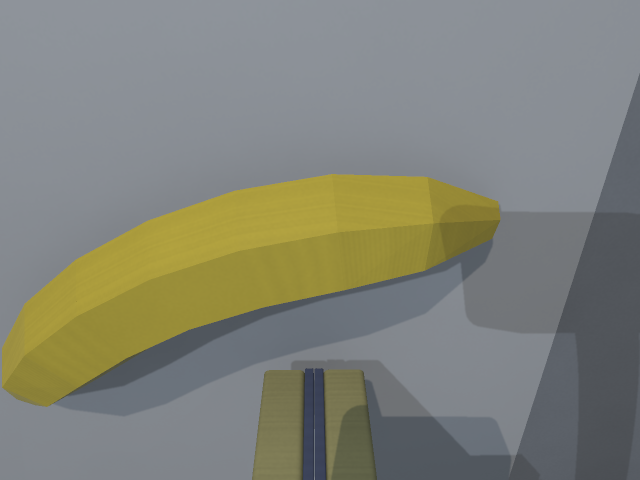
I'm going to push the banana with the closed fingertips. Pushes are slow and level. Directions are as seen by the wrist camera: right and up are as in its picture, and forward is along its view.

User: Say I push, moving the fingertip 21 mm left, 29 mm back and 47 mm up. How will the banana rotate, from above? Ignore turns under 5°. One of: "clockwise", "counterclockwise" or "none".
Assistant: counterclockwise

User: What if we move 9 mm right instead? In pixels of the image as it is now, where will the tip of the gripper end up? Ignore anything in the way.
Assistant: [347, 387]

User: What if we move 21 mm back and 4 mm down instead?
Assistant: [312, 437]
